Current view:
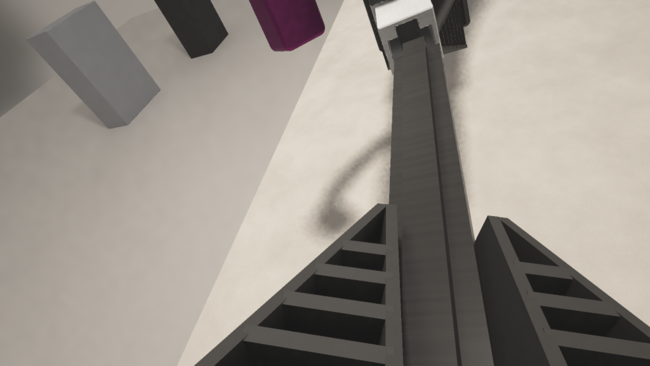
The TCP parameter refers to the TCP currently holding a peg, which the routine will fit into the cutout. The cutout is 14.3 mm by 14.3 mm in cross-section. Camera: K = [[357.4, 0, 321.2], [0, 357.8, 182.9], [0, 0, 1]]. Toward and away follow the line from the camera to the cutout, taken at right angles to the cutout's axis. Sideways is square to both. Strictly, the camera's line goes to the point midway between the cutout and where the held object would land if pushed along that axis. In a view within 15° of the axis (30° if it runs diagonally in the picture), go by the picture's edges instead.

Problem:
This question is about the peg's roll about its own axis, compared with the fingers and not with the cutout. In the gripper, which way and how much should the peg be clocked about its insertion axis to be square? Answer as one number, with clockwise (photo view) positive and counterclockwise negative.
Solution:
24°
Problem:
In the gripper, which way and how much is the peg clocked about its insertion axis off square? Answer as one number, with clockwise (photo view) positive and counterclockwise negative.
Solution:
-24°
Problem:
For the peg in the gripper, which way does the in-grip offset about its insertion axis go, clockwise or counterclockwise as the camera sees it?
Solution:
counterclockwise
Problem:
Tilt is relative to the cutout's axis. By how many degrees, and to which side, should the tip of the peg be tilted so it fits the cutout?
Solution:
6° to the left
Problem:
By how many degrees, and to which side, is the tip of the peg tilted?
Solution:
6° to the right
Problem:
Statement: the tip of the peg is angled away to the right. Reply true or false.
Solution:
true
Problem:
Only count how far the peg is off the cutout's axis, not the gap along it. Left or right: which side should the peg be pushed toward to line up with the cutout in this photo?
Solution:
left
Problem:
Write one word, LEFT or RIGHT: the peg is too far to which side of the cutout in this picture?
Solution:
RIGHT
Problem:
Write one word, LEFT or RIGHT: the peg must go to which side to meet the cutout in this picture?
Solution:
LEFT
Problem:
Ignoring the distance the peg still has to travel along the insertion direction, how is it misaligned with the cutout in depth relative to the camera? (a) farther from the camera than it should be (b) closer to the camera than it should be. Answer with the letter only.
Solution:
a
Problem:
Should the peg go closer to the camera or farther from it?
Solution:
Closer
